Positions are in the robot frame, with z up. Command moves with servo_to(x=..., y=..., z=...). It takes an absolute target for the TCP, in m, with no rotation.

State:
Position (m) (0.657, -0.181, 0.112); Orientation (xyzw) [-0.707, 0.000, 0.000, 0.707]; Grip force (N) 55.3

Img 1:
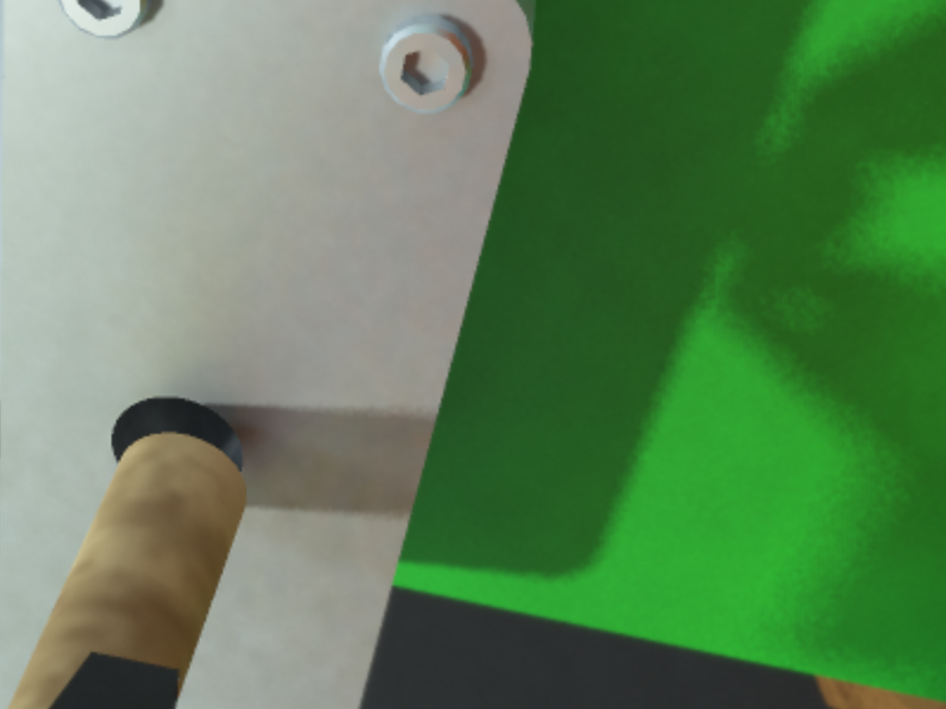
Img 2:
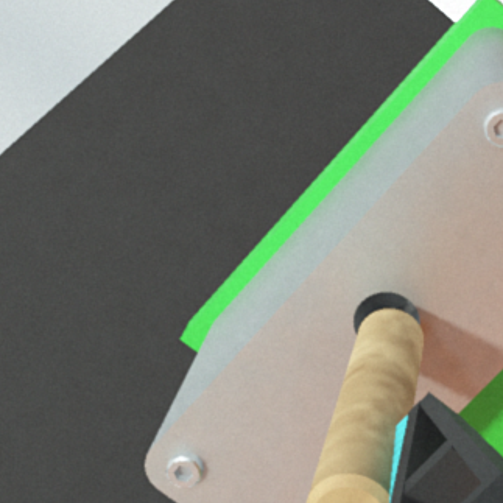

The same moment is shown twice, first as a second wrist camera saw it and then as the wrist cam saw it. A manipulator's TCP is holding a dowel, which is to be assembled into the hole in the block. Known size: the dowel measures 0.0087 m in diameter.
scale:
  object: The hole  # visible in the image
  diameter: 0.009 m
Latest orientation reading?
[-0.707, 0.000, 0.000, 0.707]
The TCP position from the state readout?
(0.657, -0.181, 0.112)
